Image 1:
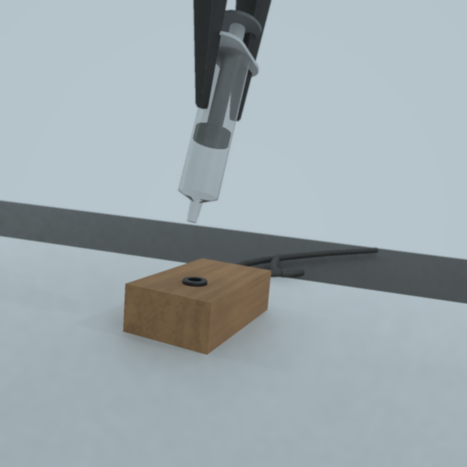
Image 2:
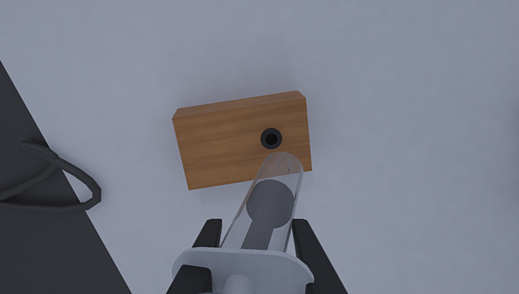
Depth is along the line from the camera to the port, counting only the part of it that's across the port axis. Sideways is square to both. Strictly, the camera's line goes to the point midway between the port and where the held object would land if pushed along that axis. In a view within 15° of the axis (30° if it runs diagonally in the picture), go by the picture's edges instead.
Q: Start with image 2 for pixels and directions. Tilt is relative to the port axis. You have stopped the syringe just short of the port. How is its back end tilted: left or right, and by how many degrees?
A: Left, 17°

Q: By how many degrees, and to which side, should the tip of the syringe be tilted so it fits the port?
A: 17° to the left

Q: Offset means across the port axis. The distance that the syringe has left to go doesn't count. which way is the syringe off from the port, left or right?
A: right

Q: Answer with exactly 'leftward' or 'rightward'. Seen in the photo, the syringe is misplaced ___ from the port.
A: rightward

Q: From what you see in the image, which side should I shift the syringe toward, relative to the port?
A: The left

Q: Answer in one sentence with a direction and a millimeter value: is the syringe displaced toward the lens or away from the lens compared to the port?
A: It is displaced 2.6 mm away from the lens.

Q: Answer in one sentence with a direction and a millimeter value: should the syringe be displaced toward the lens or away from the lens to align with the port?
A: It should be displaced 2.6 mm toward the lens.

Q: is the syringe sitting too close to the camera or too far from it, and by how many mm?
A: too far from the camera, 2.6 mm
